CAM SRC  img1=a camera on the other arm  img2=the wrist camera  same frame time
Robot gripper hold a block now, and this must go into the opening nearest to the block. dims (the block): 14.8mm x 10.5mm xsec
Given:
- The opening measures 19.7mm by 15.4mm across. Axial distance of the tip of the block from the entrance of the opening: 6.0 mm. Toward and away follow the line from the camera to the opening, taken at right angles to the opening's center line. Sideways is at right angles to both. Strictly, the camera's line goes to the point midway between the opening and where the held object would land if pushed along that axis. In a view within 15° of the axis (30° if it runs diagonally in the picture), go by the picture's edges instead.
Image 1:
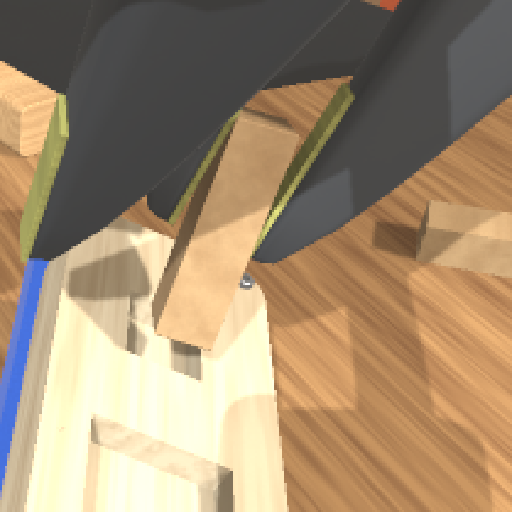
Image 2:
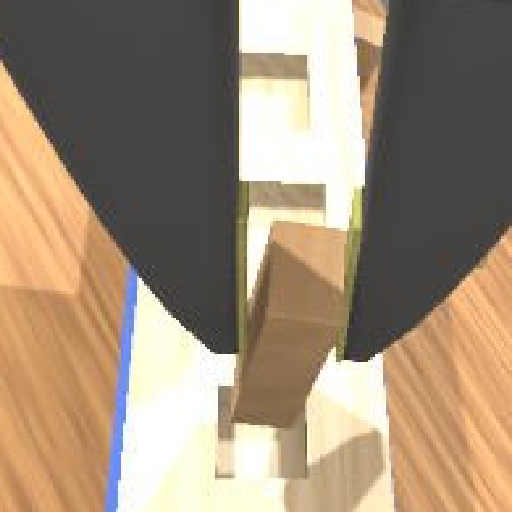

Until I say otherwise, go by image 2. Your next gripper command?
Swing the block's rear end 8.1° left and 15.1° to the far side, pivoting on its tip. Roll it 2.6° counterclockwise, as seen from its rear end. Move the block 5.1 mm to the near side. Then guide it straight in.
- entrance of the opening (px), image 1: [165, 334]
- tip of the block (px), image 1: [179, 328]
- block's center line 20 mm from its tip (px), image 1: [219, 228]
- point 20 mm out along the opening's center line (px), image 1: [218, 256]
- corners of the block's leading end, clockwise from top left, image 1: [150, 305], [203, 321], [210, 351], [153, 335]
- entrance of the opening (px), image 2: [262, 431]
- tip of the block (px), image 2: [263, 386]
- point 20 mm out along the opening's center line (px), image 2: [264, 356]
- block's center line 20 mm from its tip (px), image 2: [283, 335]
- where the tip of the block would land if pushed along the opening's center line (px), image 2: [263, 407]
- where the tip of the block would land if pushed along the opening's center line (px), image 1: [163, 350]
